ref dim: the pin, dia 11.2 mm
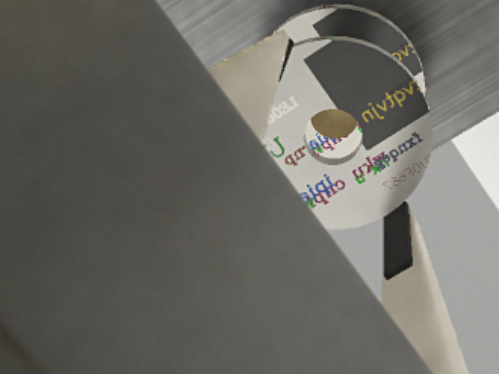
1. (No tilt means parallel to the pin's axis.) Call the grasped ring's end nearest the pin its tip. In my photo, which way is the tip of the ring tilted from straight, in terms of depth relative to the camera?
Away from the camera
